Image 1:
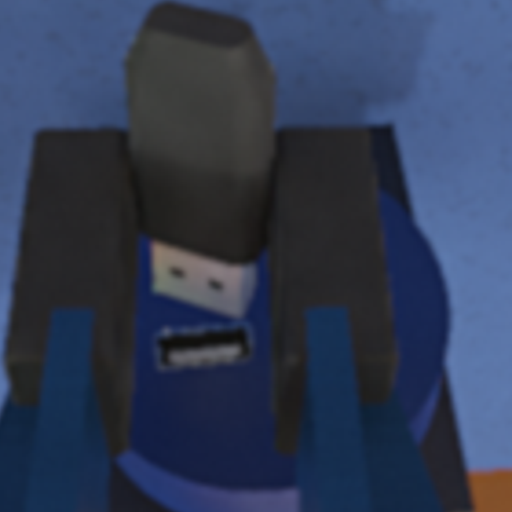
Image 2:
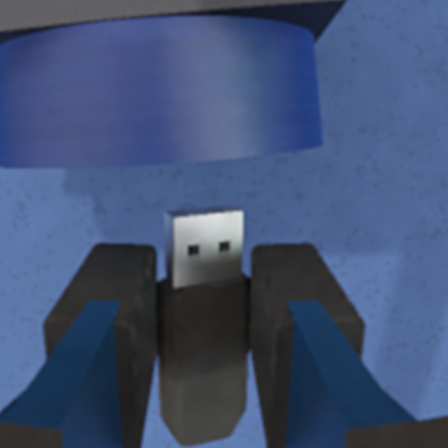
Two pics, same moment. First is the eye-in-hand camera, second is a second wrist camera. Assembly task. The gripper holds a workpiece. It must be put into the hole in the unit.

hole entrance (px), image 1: [203, 345]
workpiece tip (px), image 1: [204, 291]
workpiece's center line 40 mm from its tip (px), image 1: [199, 61]
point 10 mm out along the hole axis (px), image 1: [196, 310]
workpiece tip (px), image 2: [203, 210]
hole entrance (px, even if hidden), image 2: [205, 154]
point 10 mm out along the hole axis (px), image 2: [209, 218]
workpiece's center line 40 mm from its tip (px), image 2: [203, 415]
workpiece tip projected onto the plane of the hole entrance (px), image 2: [199, 154]
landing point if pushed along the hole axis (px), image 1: [209, 324]
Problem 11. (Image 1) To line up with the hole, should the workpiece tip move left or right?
left
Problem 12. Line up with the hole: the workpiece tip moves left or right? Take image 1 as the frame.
left
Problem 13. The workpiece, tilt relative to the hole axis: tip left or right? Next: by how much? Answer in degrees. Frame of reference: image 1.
left, 5°
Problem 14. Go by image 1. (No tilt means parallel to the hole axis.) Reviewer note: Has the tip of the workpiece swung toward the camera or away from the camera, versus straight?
The tip has swung 5° toward the camera.
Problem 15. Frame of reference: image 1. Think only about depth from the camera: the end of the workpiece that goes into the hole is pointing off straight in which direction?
Toward the camera
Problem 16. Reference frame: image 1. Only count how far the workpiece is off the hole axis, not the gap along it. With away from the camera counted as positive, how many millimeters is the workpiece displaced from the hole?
3.1 mm
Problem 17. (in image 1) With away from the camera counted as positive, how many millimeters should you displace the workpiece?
-3.1 mm
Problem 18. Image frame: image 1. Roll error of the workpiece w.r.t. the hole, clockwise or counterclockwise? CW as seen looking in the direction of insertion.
clockwise
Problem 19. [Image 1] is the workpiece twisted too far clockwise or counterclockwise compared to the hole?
clockwise
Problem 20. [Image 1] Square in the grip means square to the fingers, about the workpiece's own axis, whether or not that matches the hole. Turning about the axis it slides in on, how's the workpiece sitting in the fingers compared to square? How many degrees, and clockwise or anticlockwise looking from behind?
22 degrees clockwise
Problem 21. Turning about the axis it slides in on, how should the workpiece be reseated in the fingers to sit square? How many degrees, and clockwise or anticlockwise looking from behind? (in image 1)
22 degrees anticlockwise
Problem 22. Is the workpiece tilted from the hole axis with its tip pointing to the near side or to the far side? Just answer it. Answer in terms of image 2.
near side
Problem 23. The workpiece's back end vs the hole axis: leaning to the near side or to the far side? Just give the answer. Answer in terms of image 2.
far side
